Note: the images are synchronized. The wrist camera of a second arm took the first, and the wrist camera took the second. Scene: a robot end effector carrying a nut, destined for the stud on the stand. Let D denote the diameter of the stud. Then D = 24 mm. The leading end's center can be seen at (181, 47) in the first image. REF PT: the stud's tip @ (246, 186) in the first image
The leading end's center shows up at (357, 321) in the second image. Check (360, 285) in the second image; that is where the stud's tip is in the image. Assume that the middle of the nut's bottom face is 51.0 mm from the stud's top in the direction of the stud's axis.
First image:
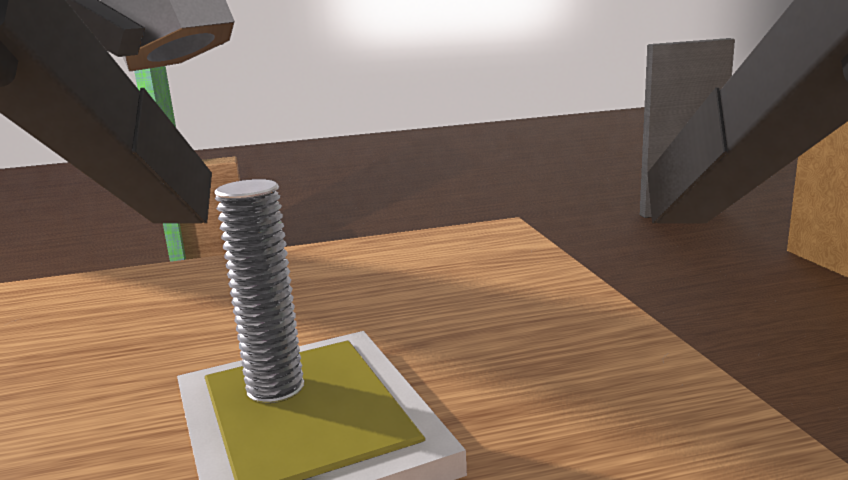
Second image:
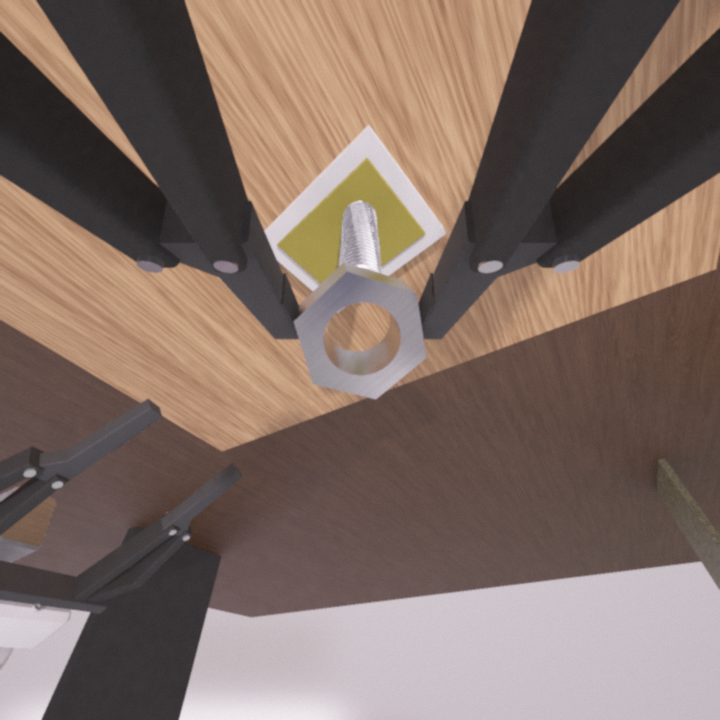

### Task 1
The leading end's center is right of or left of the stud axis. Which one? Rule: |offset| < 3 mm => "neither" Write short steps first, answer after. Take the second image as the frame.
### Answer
Leading end at (357, 321), stud at (360, 285)
Gap along the axis ≈ 51.0 mm
Pushed straight on, it lands at (357, 254)
Its miss has a component of 2.4 px left
Scale that way ≈ 2.0 px/mm
Offset = 2.4 / 2.0 = 1.2 mm
So: neither
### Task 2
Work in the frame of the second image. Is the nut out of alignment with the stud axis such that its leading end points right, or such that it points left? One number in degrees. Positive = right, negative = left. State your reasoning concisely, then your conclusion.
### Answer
Leading end at (357, 321)
20 mm back along its center line: (362, 340)
If it were straight, that would be at (357, 359)
The difference has a component of 5.0 px right
At about 3.08 px/mm, that's 5.0 / 3.08 = 1.6 mm
Its tail end leans asin(1.6 / 20) = 5° that way, so its leading end points left
So: -5
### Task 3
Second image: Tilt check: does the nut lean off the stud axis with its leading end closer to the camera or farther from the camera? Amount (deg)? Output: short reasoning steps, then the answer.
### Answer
If it were straight, the nut would be seen about 39° from end-on
It's seen about 18° from end-on
Its tail end leans 39 - 18 = 21° closer to the camera, so its leading end points farther from the camera
So: farther, 21°
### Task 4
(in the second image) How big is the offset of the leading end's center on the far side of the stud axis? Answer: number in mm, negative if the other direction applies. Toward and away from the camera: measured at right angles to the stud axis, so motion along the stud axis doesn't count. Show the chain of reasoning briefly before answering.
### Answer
The second image: leading end at (357, 321), stud at (360, 285)
The first image: leading end at (181, 47), stud at (246, 186)
Let g be the gap along the axis, d the offset away from the second image's camera, and s the offset to the right in the second image
s ≈ -1.2 mm
In the second image it looks 12.9 mm out along the axis: 0.54 g + 0.84 d + 0.01 s = 12.9
In the first image it looks 51.6 mm out along the axis: 0.97 g - 0.12 d + 0.19 s = 51.6
Solving: g = 51.3 mm, d = -17.6 mm
So: -17.6
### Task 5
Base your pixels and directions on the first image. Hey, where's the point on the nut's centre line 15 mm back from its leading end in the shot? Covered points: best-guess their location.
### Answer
(163, 7)
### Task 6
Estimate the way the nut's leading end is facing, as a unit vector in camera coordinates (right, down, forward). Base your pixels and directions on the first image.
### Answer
[0.37, 0.92, 0.12]
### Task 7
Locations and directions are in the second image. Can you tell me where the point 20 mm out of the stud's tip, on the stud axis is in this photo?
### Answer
(360, 309)
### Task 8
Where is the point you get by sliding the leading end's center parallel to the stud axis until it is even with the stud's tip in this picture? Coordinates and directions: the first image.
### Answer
(204, 186)
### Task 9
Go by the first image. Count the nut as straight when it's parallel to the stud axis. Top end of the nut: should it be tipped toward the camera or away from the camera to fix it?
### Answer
toward
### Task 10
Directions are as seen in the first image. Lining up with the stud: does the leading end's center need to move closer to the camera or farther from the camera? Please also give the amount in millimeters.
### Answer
closer, 8.9 mm
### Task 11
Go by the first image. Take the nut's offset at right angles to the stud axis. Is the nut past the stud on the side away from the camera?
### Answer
Yes
